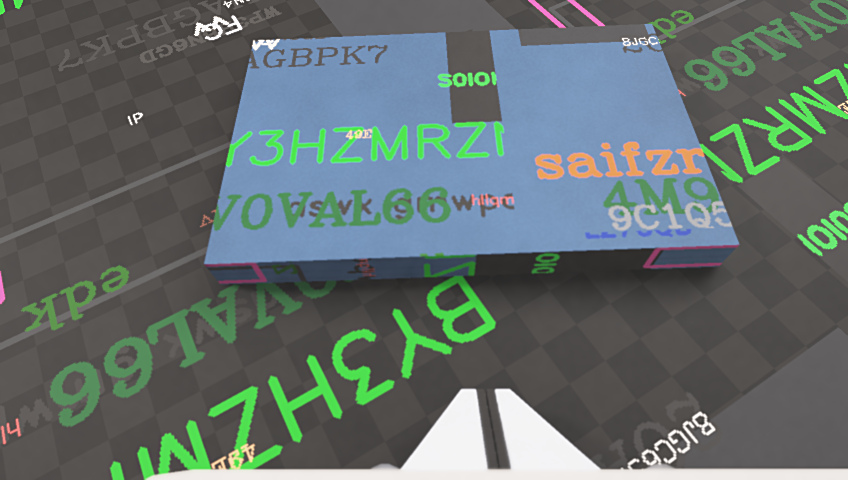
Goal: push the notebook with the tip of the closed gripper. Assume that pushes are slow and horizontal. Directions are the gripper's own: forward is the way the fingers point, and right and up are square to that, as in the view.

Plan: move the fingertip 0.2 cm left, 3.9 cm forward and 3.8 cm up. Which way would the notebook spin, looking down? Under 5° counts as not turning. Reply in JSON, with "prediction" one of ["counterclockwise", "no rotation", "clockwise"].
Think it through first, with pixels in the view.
The push goes from (485, 402) to (466, 202).
In the view, it goes mostly up.
The center of mass is at (459, 140).
The push's line passes through the center of mass.
Pushing up, through the center of mass, slides it with almost no turn.
Answer: {"prediction": "no rotation"}
